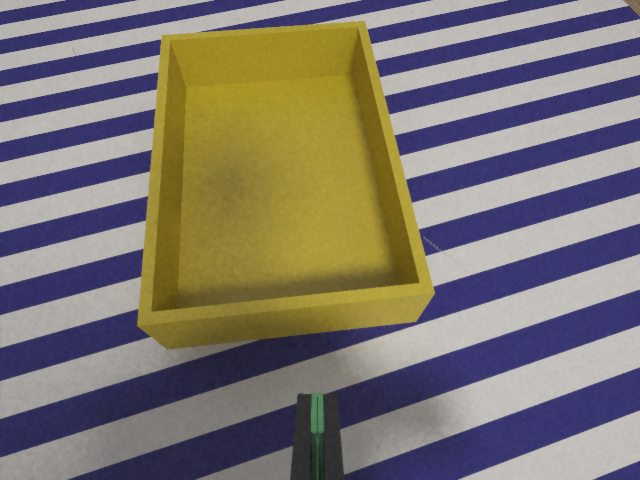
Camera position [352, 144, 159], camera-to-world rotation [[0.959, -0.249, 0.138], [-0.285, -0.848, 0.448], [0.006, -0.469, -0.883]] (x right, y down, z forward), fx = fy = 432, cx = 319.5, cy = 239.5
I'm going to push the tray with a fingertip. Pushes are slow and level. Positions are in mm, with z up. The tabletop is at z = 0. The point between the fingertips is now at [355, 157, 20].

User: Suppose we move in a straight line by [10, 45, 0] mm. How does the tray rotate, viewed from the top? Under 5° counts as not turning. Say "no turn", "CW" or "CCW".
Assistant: no turn
